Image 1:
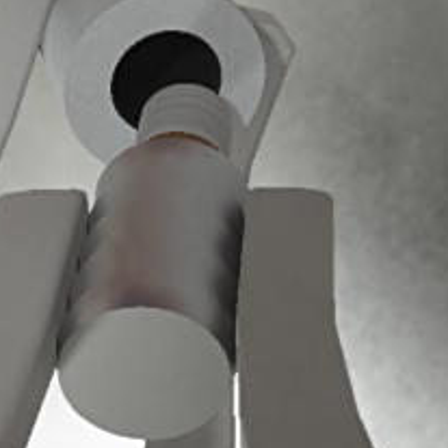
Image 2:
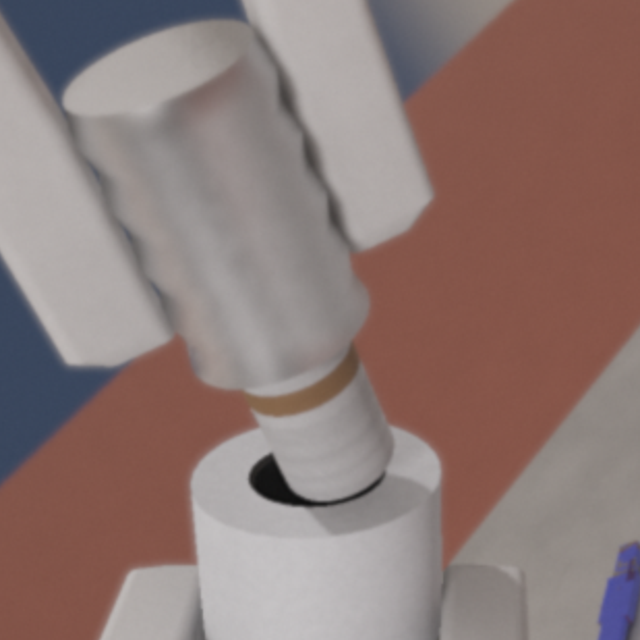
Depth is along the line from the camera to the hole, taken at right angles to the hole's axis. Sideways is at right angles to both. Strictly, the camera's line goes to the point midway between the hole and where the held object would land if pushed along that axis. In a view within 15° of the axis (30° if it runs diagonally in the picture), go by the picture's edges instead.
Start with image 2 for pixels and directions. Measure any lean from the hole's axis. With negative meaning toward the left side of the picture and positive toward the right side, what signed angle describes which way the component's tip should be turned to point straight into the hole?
-17.6°
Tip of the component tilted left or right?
Right
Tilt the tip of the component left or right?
Left
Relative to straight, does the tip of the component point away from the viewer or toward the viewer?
away
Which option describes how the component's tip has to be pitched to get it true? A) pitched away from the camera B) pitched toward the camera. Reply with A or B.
B
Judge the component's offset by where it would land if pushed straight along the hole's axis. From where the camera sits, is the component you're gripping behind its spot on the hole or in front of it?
In front
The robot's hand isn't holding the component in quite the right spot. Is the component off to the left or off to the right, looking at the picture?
It's off to the right.
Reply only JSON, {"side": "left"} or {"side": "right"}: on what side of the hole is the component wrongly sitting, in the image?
{"side": "right"}
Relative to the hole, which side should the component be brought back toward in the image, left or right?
Left
